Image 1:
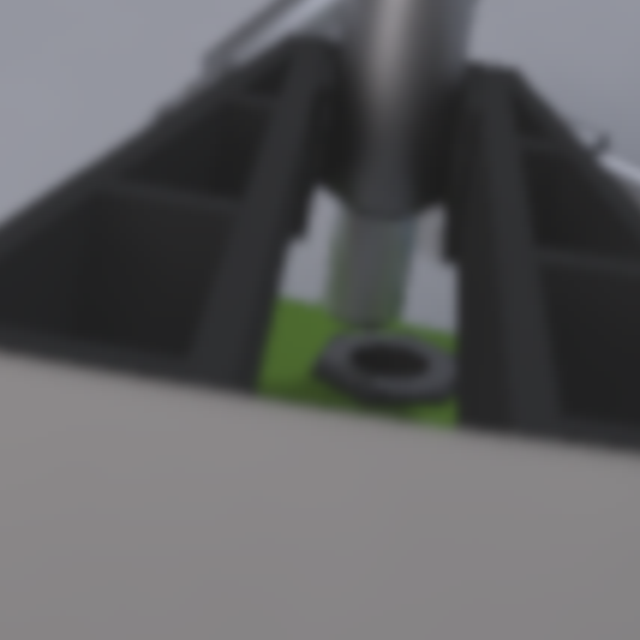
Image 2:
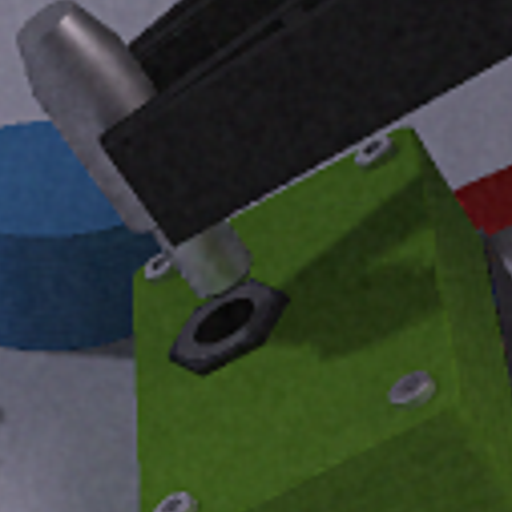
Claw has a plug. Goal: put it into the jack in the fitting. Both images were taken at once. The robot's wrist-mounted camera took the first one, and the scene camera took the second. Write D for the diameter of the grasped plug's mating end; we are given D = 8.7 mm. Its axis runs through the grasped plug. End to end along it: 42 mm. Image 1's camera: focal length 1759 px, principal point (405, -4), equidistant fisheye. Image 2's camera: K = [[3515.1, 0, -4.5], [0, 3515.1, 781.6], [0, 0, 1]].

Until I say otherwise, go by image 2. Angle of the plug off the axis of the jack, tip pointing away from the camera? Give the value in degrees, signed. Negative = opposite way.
-2

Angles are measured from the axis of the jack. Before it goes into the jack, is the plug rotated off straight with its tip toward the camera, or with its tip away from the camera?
It's rotated with its tip toward the camera.

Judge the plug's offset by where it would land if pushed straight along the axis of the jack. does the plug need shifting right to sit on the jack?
no

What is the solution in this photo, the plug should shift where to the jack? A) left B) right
A

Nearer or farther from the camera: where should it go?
farther

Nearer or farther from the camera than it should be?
nearer

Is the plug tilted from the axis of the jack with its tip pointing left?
No
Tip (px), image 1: (360, 318)
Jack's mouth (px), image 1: (389, 361)
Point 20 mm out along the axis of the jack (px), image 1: (412, 187)
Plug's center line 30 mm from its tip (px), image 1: (405, 40)
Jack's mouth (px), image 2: (224, 321)
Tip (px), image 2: (229, 281)
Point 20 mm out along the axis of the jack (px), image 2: (144, 202)
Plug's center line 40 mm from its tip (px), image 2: (53, 34)
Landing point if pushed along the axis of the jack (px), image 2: (253, 318)
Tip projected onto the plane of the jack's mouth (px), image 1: (353, 370)
